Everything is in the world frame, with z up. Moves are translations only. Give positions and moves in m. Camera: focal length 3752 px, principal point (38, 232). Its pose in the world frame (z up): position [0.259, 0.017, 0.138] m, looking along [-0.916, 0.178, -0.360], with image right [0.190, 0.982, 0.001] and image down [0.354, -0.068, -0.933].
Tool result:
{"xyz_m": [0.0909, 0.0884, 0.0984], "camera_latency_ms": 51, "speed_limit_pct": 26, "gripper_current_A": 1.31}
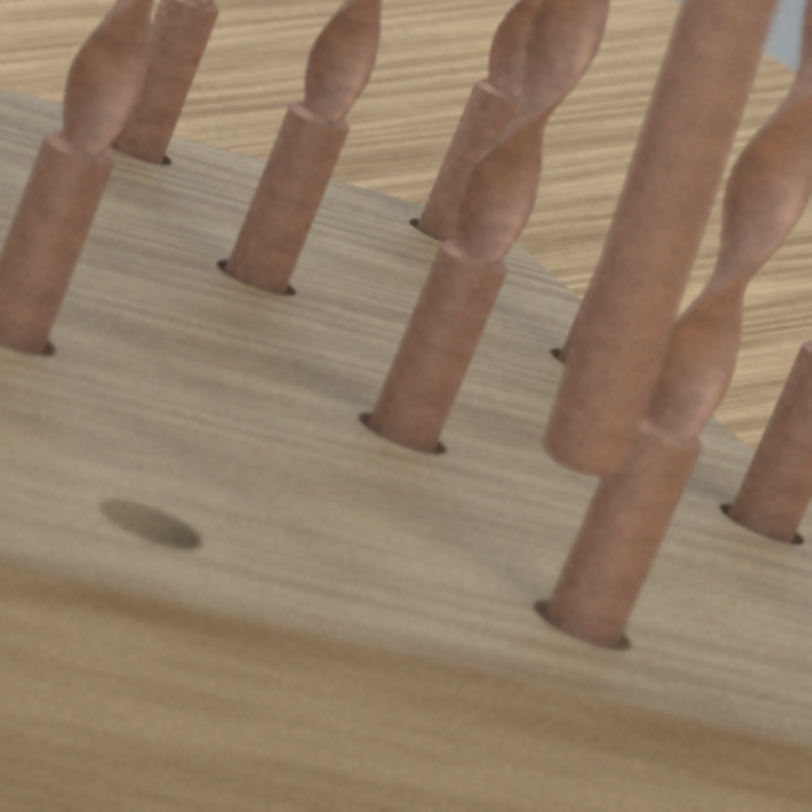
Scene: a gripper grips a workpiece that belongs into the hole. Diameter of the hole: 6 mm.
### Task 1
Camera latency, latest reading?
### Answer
51 ms

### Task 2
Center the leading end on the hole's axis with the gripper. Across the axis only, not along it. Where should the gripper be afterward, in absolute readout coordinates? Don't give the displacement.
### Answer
[0.0782, 0.0734, 0.1036]

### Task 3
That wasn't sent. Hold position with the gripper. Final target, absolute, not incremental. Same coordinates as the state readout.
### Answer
[0.0909, 0.0884, 0.0984]
